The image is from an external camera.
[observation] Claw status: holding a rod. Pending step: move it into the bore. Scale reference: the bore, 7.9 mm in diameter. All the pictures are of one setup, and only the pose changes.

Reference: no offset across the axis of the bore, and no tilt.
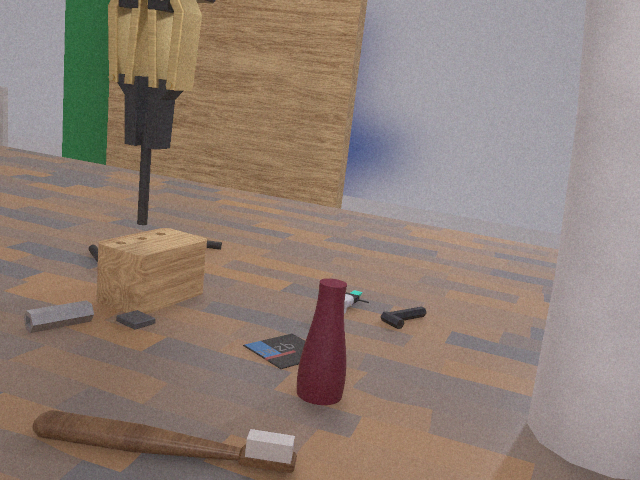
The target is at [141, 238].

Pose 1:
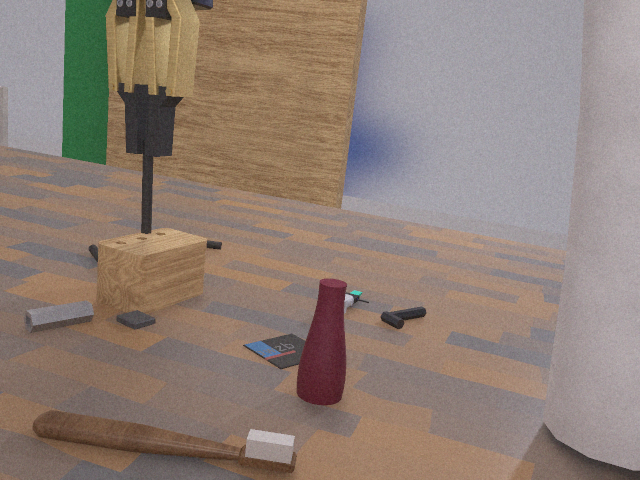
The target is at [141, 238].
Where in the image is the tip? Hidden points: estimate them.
[146, 232]
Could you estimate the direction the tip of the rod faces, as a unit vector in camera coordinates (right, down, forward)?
[-0.08, 0.97, 0.22]

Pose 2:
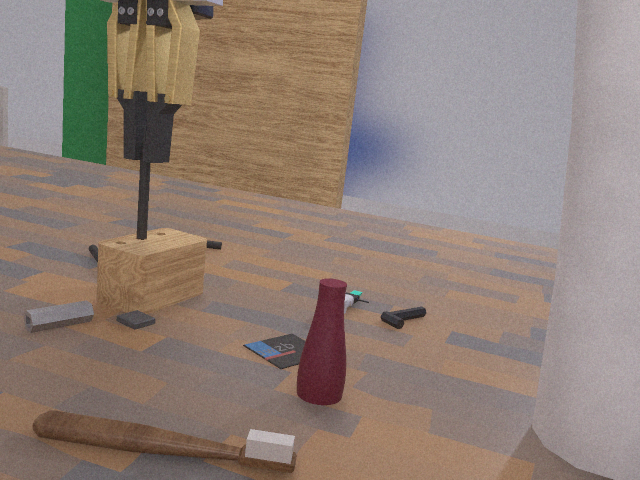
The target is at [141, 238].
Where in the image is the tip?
[141, 237]
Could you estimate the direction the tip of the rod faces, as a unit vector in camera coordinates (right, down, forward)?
[-0.11, 0.97, 0.23]

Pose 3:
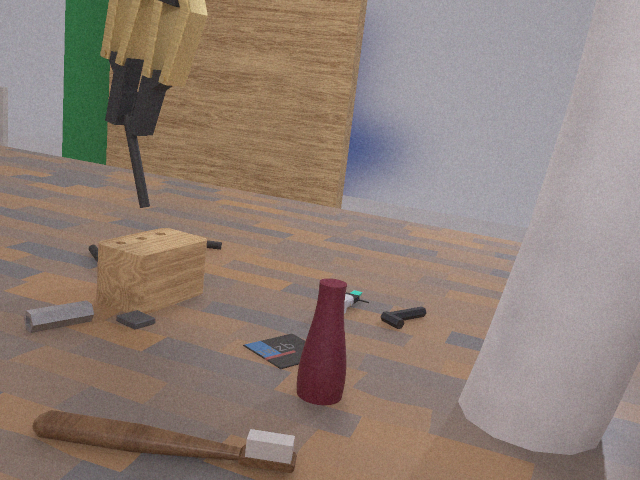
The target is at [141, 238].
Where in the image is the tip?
[145, 207]
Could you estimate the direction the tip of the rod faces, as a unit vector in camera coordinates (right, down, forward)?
[0.16, 0.98, 0.10]

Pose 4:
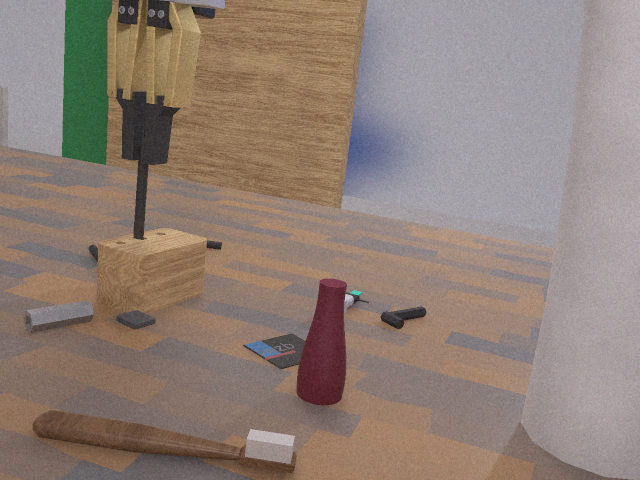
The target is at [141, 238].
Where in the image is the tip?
[138, 237]
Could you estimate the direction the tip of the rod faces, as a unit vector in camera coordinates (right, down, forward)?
[-0.13, 0.96, 0.25]

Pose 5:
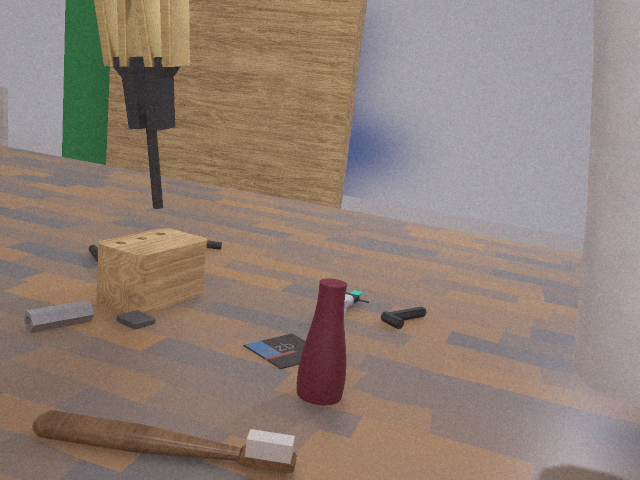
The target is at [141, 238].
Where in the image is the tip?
[158, 207]
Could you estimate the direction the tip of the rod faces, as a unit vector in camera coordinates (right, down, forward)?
[0.02, 0.95, 0.30]

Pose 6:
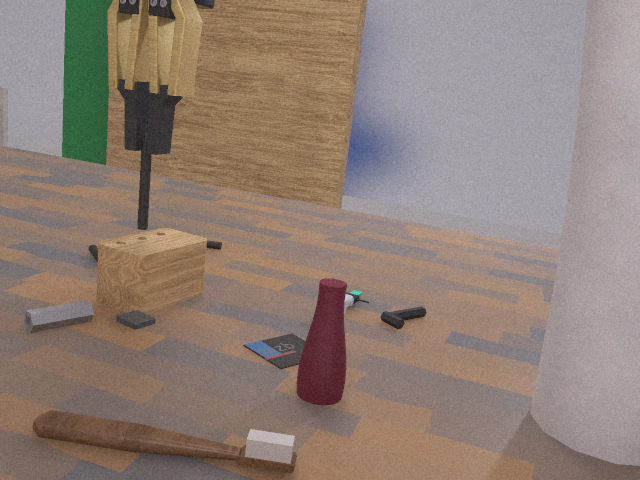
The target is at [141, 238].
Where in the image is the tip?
[142, 228]
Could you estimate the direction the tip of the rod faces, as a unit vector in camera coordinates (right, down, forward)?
[-0.11, 0.96, 0.24]

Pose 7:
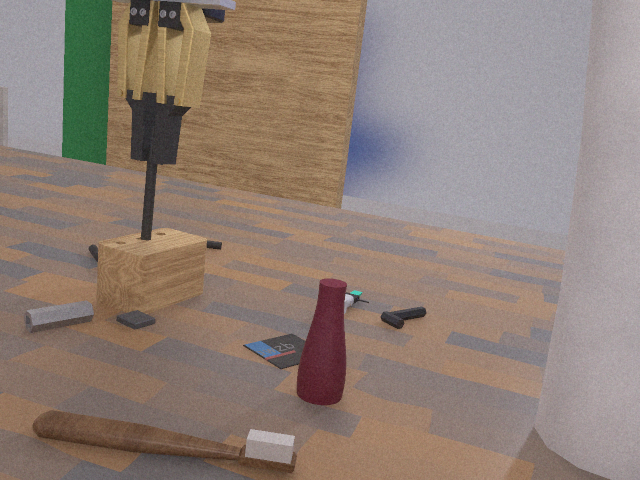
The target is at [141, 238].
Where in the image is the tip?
[145, 239]
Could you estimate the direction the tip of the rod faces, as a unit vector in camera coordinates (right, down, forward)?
[-0.13, 0.97, 0.19]
